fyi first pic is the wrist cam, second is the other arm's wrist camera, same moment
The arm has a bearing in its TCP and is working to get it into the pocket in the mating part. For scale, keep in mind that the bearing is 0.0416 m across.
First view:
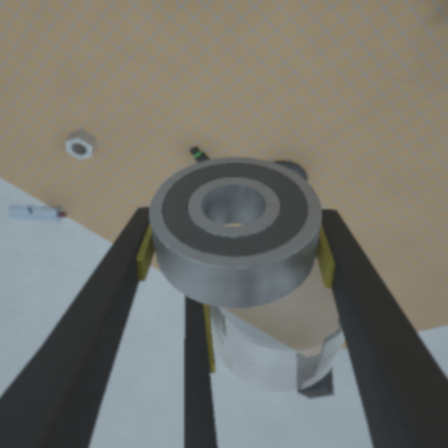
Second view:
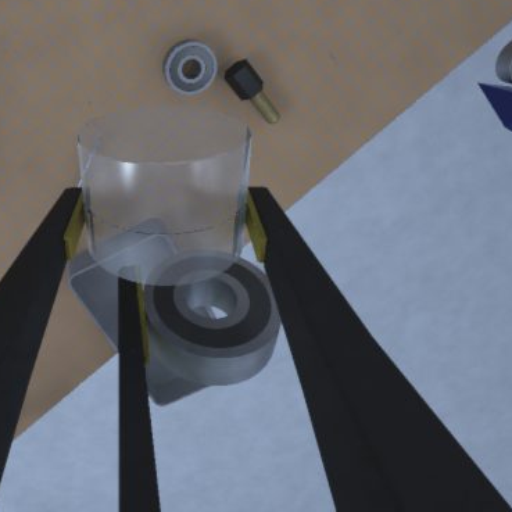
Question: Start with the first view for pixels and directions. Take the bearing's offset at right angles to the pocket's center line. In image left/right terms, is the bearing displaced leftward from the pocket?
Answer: Yes

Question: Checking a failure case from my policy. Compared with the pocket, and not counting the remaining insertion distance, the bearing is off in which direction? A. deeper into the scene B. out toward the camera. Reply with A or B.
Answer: B

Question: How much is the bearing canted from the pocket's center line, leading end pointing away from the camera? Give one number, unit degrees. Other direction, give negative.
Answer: -10

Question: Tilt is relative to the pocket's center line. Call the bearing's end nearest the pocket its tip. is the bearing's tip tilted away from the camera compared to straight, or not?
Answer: no

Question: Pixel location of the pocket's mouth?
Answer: [280, 278]

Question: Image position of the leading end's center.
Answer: [233, 243]

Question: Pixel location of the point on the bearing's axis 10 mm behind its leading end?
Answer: [233, 215]

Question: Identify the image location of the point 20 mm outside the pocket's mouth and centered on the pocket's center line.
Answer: [286, 238]

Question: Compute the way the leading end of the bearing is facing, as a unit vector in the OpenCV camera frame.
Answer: [0.09, 0.77, 0.63]

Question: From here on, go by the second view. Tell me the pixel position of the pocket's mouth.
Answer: [163, 236]

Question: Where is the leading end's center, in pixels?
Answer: [210, 297]

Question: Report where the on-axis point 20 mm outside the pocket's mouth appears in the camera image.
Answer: [164, 291]

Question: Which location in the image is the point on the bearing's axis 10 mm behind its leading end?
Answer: [208, 318]

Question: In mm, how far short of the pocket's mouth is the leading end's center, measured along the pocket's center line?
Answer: 21.2 mm

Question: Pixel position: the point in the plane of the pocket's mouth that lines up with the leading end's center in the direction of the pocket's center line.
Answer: [213, 238]

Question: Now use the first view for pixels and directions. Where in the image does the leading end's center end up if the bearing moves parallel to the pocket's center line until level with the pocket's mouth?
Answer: [234, 285]

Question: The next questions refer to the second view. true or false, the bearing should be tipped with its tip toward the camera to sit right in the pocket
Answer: false

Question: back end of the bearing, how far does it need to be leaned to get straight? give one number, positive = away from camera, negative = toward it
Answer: -9°
